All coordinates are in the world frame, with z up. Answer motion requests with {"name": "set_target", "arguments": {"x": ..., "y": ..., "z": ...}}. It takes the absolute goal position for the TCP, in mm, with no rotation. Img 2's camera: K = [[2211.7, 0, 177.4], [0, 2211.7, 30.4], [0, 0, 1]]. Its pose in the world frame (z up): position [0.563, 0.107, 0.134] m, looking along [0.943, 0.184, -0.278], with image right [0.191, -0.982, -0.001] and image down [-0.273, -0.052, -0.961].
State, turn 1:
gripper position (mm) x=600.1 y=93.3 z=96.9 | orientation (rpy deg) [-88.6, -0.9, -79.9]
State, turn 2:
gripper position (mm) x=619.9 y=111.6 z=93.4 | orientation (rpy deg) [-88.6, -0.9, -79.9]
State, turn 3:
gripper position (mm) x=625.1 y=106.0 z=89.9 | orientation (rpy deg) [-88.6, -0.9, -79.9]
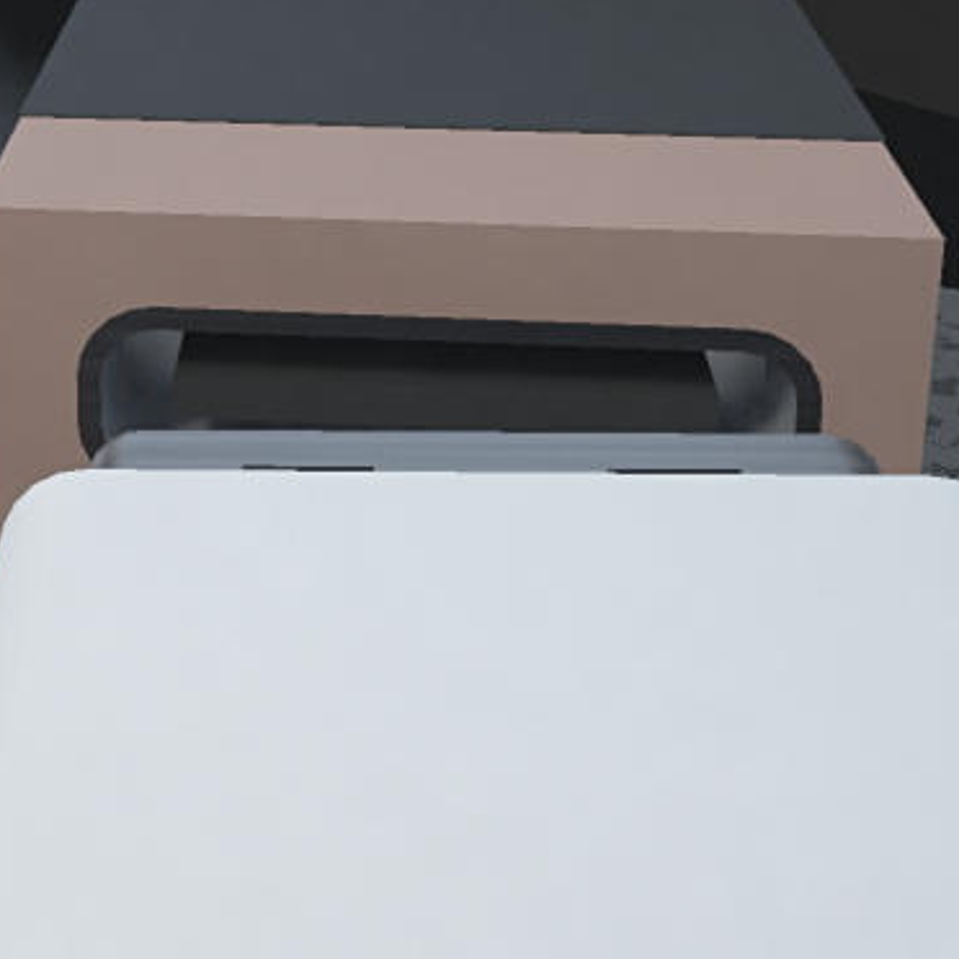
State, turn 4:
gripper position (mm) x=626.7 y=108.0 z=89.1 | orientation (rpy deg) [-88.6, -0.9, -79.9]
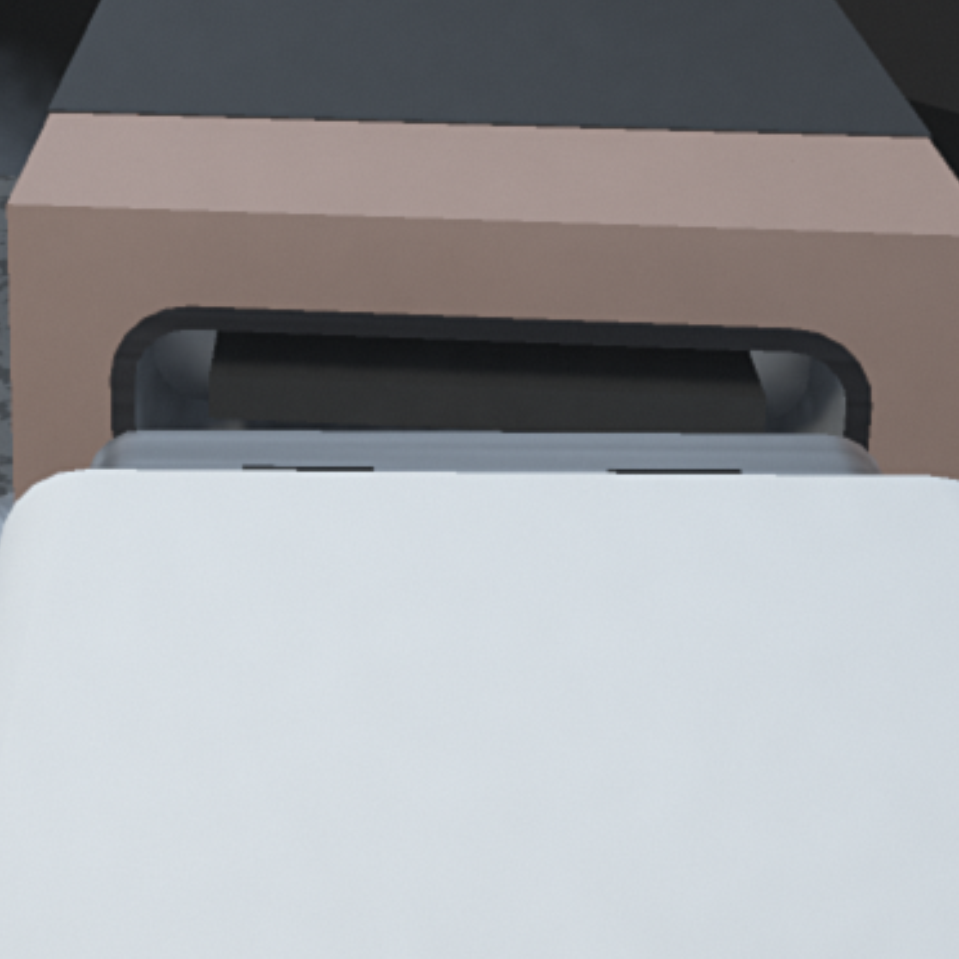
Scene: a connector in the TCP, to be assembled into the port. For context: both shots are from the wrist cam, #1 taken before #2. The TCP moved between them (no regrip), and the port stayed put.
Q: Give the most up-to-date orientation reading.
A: [-88.6, -0.9, -79.9]
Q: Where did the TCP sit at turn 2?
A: x=619.9 y=111.6 z=93.4
